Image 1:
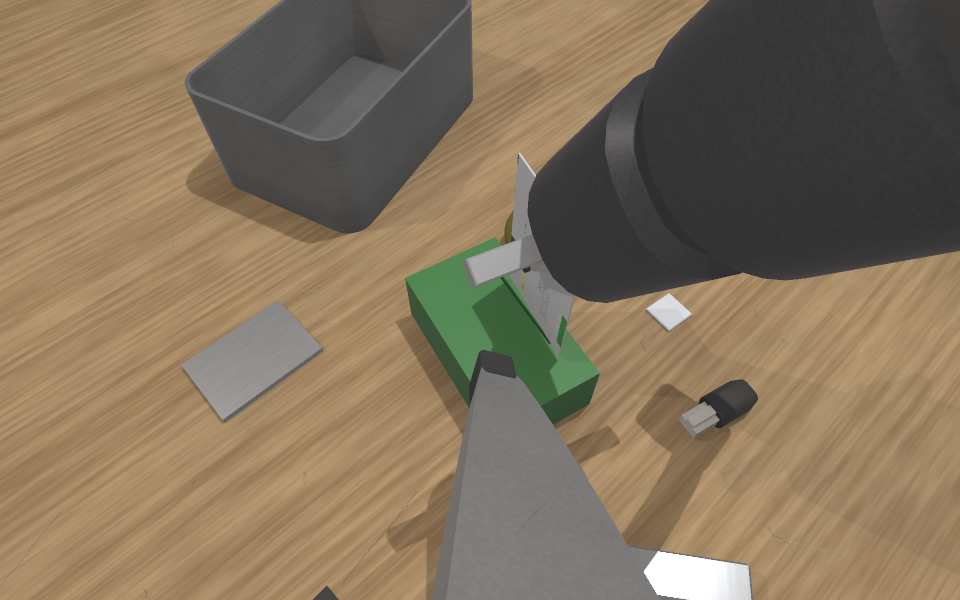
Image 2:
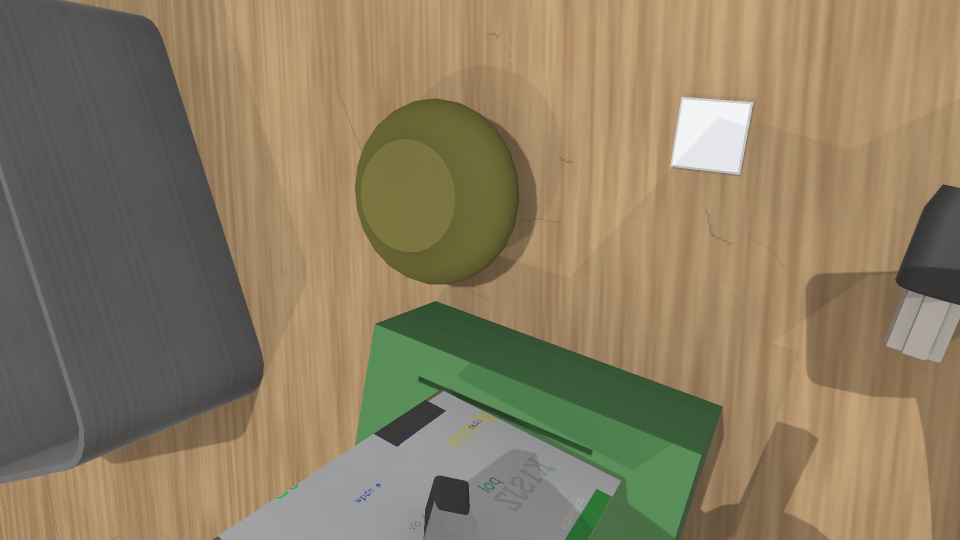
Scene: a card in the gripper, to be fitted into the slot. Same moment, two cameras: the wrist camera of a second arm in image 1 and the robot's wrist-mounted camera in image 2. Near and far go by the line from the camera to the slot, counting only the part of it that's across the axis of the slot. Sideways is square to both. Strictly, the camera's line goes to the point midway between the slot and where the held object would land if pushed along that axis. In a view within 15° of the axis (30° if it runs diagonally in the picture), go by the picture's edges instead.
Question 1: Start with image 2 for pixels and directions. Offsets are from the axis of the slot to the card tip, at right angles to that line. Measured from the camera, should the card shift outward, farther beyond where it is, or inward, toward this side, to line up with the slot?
Outward
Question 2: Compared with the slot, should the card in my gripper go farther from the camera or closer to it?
It should go farther from the camera.
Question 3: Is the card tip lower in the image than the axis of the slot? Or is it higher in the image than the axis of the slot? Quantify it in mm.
lower, 8.5 mm
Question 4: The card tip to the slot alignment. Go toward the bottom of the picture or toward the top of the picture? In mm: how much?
up, 8.5 mm
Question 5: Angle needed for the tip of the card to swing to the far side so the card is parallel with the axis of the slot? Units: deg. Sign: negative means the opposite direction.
-1
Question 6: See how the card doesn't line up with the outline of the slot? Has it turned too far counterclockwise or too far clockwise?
clockwise
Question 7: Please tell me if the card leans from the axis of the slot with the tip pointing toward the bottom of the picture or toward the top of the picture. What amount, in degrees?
up, 1°
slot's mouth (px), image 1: [521, 303]
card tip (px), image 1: [533, 313]
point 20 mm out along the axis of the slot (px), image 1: [523, 281]
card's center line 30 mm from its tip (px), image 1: [538, 279]
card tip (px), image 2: [526, 433]
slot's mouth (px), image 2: [499, 414]
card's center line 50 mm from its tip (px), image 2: [432, 528]
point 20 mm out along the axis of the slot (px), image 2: [465, 441]
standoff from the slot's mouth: 4.6 mm
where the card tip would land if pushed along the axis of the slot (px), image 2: [532, 427]
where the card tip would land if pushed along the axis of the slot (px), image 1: [532, 318]
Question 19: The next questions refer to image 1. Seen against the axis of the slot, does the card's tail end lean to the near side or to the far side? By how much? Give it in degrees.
near side, 1°
